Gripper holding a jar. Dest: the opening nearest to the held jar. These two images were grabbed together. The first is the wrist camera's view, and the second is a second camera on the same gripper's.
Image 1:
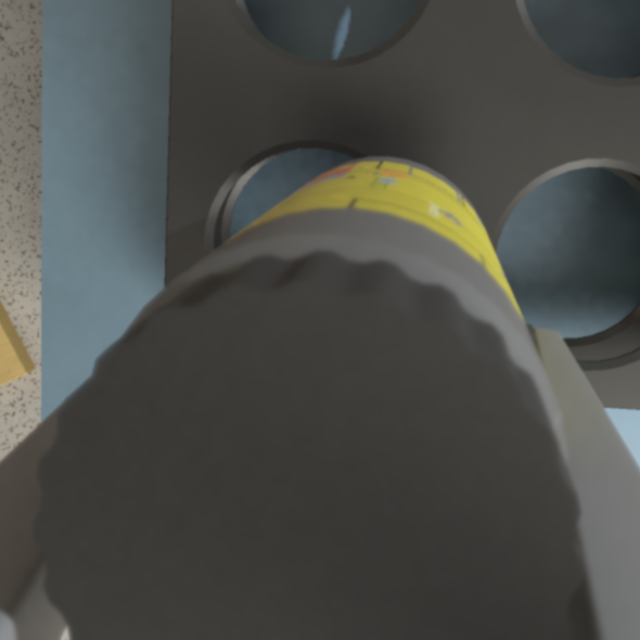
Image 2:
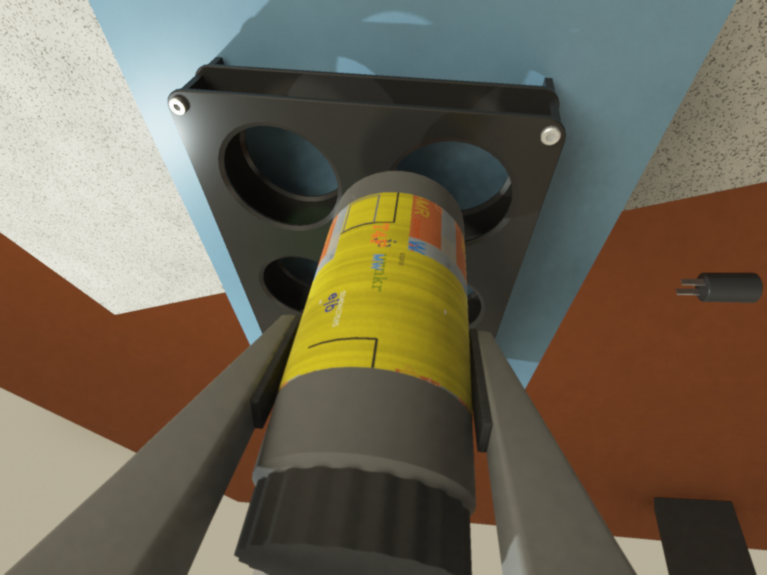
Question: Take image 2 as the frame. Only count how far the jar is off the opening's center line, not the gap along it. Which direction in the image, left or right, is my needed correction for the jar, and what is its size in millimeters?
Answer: Right, 17.1 mm
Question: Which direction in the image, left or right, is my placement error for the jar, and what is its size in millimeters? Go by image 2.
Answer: Left, 17.1 mm
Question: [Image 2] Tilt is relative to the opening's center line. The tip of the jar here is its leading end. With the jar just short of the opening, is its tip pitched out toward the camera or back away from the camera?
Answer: Back away from the camera
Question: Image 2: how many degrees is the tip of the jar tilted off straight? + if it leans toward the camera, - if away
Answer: -4°
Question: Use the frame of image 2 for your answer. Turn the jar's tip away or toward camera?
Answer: toward
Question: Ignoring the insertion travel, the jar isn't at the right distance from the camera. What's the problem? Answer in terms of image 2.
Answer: It's too far from the camera.
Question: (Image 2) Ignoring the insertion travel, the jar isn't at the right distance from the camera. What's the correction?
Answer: Bring it closer to the camera.
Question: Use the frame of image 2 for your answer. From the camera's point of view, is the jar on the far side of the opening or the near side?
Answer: The far side
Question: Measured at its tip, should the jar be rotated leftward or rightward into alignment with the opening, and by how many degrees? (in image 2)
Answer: Rightward, 4°
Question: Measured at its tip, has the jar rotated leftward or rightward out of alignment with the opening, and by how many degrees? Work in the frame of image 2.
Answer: Leftward, 4°
